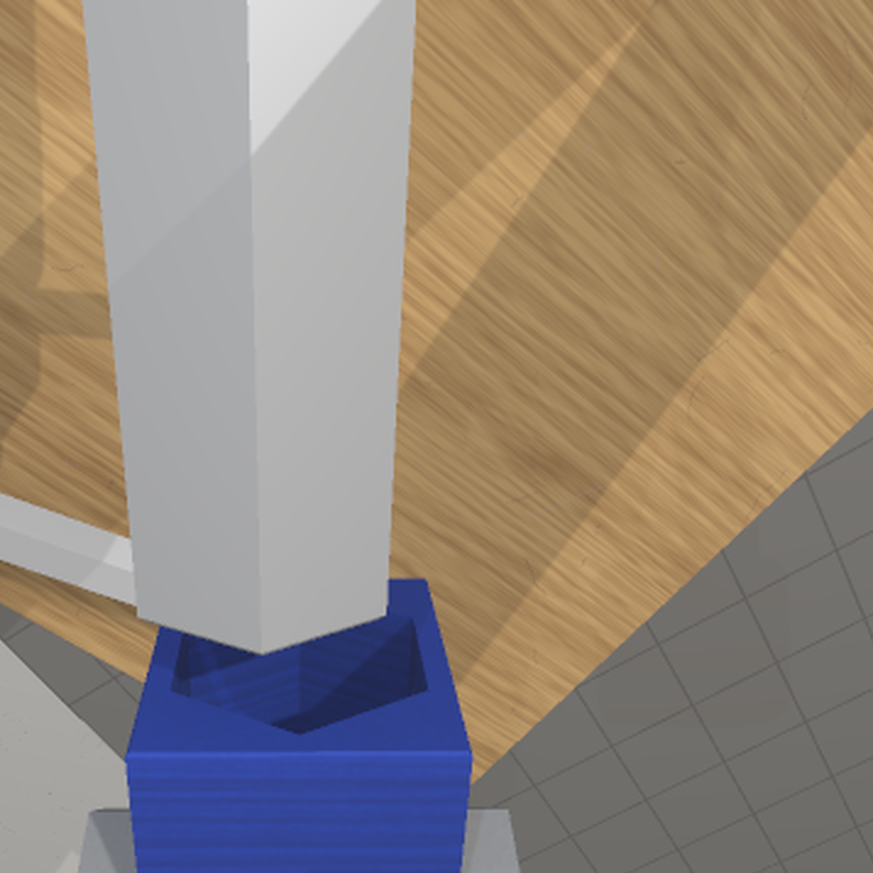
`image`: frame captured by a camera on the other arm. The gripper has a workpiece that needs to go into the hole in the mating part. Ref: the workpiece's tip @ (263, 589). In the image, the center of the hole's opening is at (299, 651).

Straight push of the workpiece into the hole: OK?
No. Shift the workpiece 3.8 mm right and 6.4 mm to the far side. Then slide it straight in.
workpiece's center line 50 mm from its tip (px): (252, 12)
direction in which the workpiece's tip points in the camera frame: [-0.01, 0.89, 0.46]
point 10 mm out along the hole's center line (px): (299, 572)

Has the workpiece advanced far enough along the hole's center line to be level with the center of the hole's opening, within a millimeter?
no
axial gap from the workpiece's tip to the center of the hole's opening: 11.3 mm
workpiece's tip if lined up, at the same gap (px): (299, 561)
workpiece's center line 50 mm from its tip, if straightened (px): (252, 12)
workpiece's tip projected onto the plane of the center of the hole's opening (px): (265, 683)
